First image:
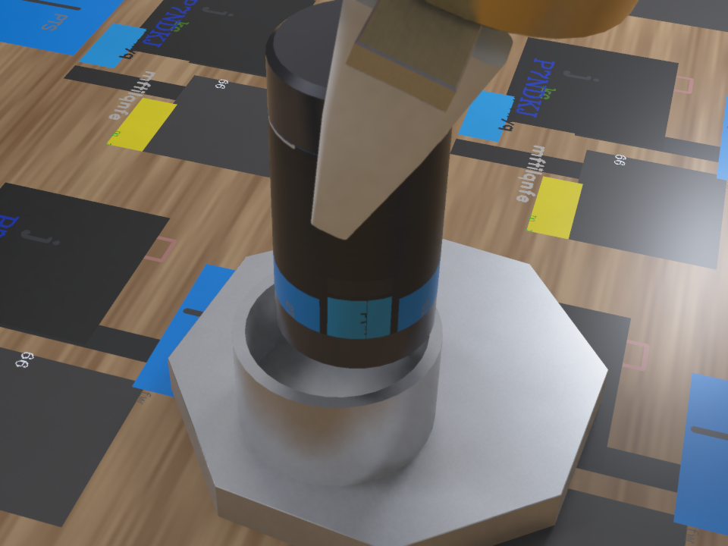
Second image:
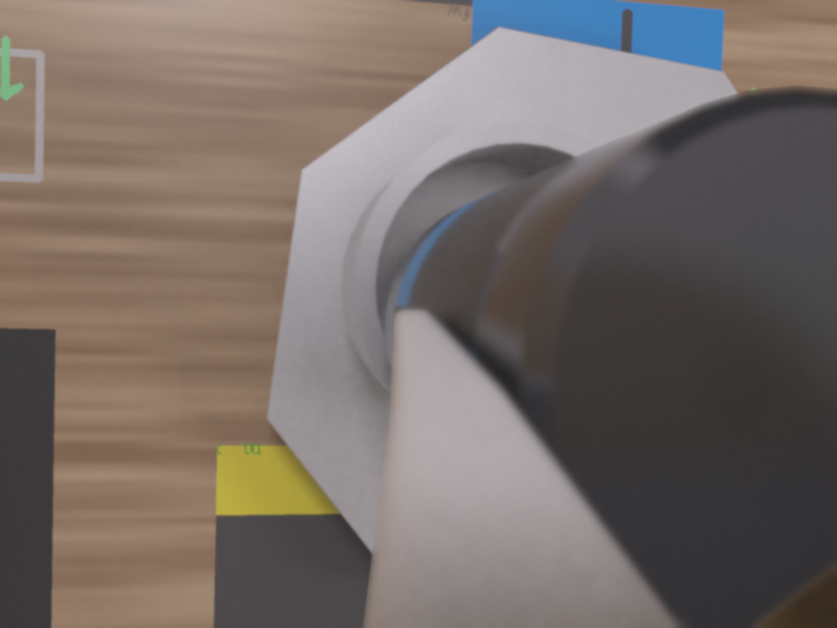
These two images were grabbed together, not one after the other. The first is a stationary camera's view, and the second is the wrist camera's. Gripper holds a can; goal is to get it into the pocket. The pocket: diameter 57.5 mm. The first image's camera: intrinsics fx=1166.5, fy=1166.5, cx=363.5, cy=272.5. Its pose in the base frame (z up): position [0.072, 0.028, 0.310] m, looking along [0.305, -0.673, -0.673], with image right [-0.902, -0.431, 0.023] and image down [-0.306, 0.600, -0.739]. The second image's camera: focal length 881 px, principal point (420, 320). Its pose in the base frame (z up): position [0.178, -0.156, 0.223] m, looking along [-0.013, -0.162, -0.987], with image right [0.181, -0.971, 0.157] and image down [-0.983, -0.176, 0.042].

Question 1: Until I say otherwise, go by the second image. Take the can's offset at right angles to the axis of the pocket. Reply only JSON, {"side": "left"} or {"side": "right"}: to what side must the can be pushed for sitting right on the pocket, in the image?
{"side": "right"}
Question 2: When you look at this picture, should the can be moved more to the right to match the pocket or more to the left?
right
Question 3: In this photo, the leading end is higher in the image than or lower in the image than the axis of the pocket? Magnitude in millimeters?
lower, 6.8 mm
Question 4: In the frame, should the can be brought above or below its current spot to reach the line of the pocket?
Above
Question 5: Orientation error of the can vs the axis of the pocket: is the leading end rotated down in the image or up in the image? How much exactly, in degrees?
0°
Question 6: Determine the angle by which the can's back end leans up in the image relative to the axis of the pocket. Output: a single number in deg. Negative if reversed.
0
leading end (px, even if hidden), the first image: (355, 314)
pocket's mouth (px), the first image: (337, 327)
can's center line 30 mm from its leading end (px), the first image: (357, 239)
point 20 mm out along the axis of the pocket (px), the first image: (337, 280)
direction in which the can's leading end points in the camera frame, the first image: [-0.02, 0.74, 0.67]
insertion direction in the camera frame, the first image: [-0.02, 0.74, 0.67]
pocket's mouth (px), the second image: (518, 288)
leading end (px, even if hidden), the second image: (512, 325)
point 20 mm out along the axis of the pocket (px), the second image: (549, 289)
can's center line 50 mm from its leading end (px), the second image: (612, 344)
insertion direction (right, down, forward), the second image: [-0.16, -0.04, 0.99]
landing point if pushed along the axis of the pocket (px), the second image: (496, 322)
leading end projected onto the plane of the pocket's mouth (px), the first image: (354, 342)
